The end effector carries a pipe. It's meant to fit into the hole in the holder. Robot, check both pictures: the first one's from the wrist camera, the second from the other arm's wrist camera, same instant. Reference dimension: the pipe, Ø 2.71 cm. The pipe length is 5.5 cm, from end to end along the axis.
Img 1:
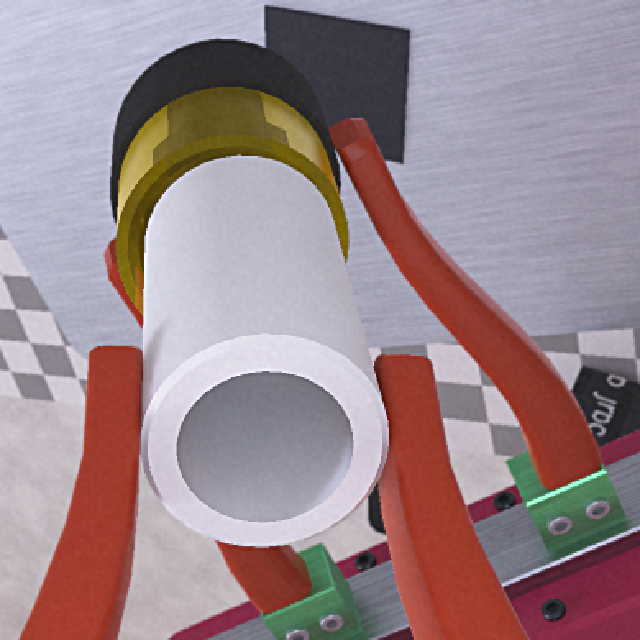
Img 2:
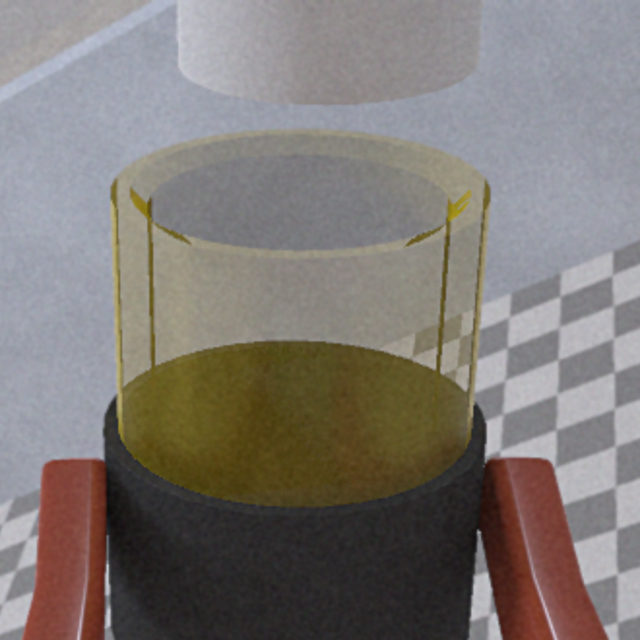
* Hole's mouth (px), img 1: (231, 247)
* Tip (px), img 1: (240, 247)
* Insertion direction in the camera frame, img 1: [0.02, -0.50, 0.87]
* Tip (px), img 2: (327, 58)
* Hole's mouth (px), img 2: (298, 187)
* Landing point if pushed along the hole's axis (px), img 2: (323, 173)
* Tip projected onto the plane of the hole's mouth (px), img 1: (236, 219)
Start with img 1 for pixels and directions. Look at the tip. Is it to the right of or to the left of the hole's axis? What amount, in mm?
Right, 1 mm
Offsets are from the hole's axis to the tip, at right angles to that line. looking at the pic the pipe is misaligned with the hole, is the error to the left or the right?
to the right
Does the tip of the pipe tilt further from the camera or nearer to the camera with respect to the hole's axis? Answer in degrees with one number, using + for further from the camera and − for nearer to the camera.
-1
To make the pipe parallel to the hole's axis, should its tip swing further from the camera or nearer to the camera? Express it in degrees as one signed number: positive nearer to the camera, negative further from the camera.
-1
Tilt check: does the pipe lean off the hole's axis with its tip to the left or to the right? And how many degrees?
0 degrees
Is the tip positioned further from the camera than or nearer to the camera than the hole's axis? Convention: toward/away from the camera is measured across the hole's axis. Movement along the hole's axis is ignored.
Nearer
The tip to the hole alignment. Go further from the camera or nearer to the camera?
Further
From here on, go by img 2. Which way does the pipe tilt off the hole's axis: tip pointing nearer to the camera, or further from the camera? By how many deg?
Further, 1 degree
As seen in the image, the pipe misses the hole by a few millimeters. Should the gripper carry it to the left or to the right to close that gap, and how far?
To the left, 2 mm
